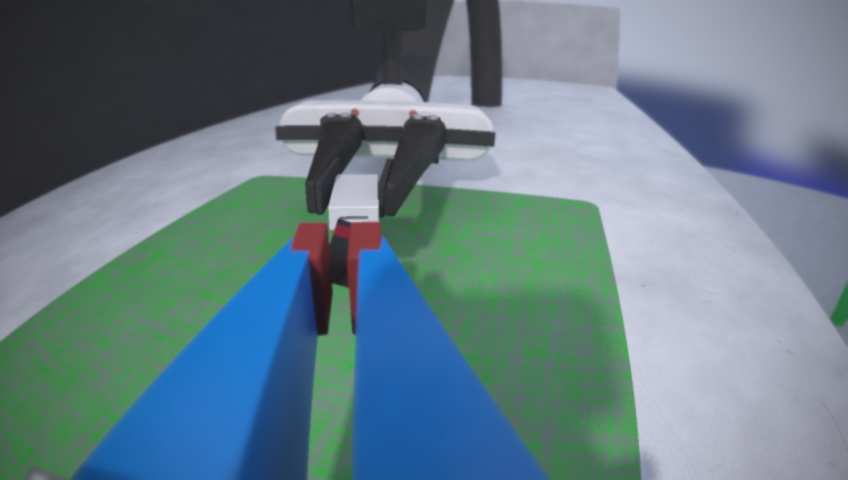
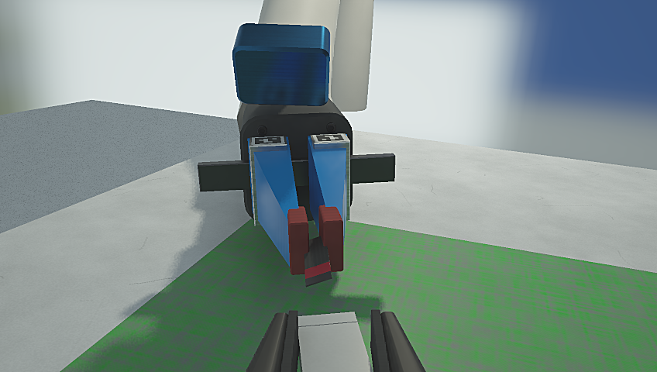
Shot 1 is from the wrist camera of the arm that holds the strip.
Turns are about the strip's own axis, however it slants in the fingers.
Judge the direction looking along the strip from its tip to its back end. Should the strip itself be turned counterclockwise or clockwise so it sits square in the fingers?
Clockwise
